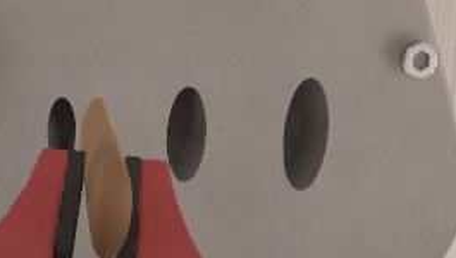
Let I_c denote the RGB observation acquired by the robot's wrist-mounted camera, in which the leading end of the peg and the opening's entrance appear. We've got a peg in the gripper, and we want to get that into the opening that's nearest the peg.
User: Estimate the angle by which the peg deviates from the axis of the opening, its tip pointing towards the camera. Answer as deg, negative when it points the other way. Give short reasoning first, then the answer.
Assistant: Tip at [95, 135]
20 mm back along its center line: [104, 181]
If it were straight, that would be at [94, 186]
The difference has a component of 5.8 px closer to the camera
At about 8.47 px/mm, that's 5.8 / 8.47 = 0.7 mm
Its back end leans asin(0.7 / 20) = 2° that way, so its tip points farther from the camera
Answer: -2
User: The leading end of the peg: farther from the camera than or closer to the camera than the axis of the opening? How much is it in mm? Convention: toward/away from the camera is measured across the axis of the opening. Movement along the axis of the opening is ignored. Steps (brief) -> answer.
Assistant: Tip at [95, 135], opening at [61, 132]
Gap along the axis ≈ 9.9 mm
Pushed straight in, it lands at [95, 116]
Its miss has a component of 19.3 px closer to the camera
Scale that way ≈ 6.36 px/mm
Offset = 19.3 / 6.36 = 3.0 mm
Answer: closer, 3.0 mm
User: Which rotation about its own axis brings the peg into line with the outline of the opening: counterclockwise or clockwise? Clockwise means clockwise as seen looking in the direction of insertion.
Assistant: counterclockwise
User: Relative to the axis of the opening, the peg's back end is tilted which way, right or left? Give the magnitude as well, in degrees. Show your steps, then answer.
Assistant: Tip at [95, 135]
20 mm back along its center line: [104, 181]
If it were straight, that would be at [94, 186]
The difference has a component of 9.8 px right
At about 9.16 px/mm, that's 9.8 / 9.16 = 1.1 mm
Its back end leans asin(1.1 / 20) = 3° that way, so its tip points left
Answer: right, 3°
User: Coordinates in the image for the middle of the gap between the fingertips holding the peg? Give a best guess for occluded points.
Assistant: [103, 169]
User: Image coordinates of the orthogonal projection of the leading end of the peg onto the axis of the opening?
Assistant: [57, 152]
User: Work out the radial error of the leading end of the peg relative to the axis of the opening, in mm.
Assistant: 5.7 mm
